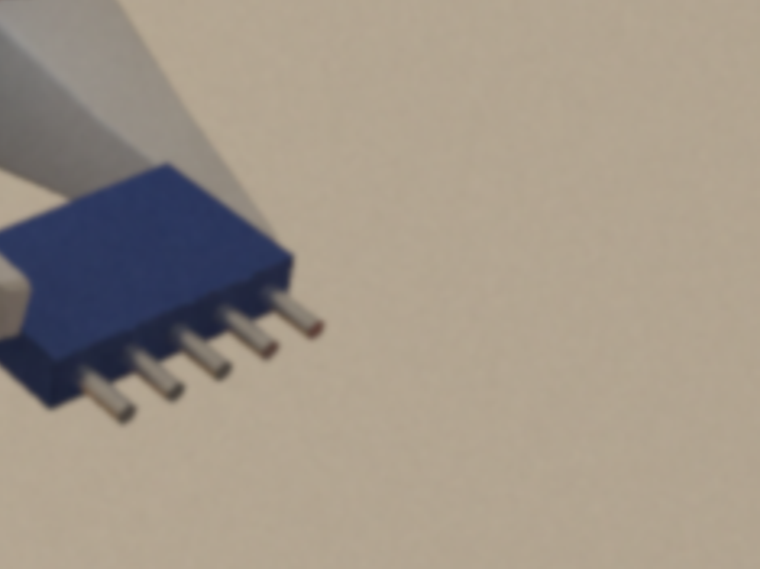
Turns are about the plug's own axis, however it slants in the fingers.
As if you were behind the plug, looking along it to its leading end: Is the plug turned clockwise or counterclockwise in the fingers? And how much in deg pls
clockwise, 14°
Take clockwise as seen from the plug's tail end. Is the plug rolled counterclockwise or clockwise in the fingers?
clockwise
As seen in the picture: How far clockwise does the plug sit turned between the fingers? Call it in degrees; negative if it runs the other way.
-14
